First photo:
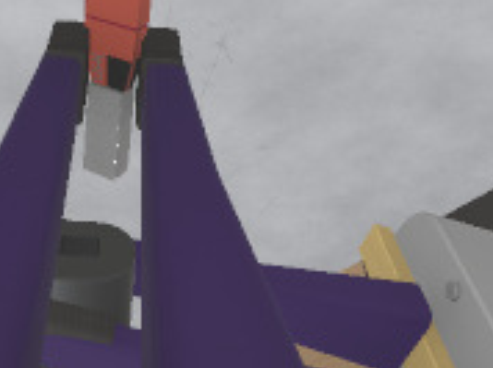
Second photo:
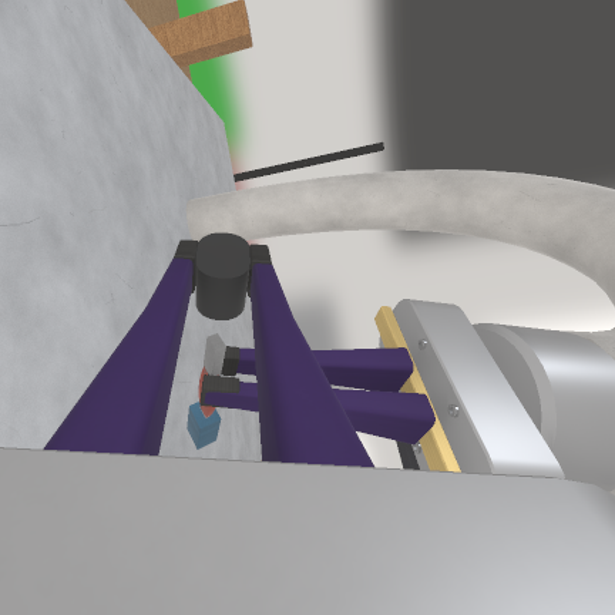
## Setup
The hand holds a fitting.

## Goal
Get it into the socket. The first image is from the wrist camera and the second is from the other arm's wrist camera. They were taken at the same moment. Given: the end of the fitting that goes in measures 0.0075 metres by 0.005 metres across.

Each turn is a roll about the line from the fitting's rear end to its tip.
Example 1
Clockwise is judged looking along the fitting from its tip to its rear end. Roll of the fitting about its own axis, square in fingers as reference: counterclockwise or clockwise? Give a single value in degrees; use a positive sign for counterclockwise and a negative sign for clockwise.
31
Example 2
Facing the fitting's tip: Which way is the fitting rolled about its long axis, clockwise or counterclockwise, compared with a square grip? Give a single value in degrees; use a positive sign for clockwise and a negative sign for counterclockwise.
-31
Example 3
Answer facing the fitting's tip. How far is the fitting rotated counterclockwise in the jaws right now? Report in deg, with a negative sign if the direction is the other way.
31
